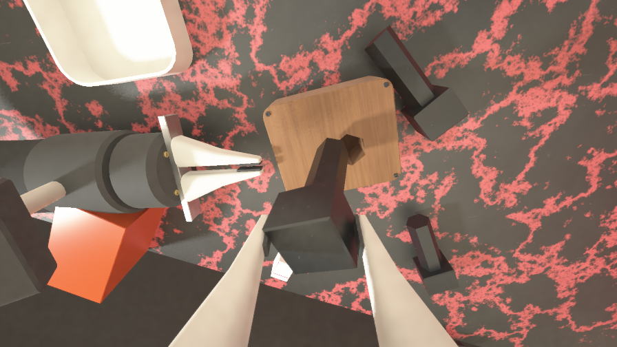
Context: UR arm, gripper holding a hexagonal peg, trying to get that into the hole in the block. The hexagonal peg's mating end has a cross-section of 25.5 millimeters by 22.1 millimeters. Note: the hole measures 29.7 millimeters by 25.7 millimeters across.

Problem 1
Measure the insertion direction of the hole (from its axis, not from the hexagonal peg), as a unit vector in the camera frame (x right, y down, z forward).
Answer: [0.02, -0.41, 0.91]
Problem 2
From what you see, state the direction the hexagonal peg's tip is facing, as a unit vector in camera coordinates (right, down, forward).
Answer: [0.20, -0.57, 0.80]
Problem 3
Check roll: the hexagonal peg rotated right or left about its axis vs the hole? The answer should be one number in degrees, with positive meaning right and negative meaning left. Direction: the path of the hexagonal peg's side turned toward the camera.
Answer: -10
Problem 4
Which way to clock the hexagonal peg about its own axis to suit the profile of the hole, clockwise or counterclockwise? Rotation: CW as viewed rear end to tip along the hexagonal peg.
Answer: clockwise
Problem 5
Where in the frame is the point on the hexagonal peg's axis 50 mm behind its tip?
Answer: (323, 189)
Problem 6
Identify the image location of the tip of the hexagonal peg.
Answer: (332, 151)
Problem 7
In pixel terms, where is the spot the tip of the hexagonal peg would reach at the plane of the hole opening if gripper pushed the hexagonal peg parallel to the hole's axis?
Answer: (331, 145)
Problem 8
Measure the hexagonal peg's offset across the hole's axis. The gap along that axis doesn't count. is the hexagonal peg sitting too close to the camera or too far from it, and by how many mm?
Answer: too close to the camera, 9.3 mm
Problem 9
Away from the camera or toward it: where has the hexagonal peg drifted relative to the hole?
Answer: Toward it
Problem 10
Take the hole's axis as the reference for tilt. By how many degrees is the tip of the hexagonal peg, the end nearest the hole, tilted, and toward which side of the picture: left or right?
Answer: 13° to the right
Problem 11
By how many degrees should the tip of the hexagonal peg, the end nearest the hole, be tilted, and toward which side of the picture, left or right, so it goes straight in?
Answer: 13° to the left
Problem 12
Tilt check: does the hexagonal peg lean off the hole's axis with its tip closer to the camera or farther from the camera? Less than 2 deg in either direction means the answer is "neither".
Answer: closer
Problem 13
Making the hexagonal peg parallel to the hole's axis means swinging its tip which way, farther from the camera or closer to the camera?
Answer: farther
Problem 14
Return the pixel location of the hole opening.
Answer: (349, 150)
